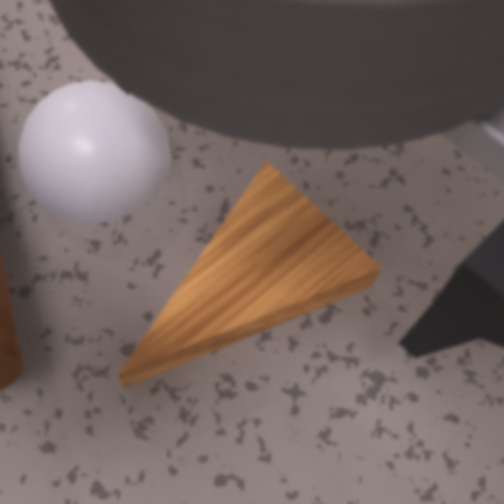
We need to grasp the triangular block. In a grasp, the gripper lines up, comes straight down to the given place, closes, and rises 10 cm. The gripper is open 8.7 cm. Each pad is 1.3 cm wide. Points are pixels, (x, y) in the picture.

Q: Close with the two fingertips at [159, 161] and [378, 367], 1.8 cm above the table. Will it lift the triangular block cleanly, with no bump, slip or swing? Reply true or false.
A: false
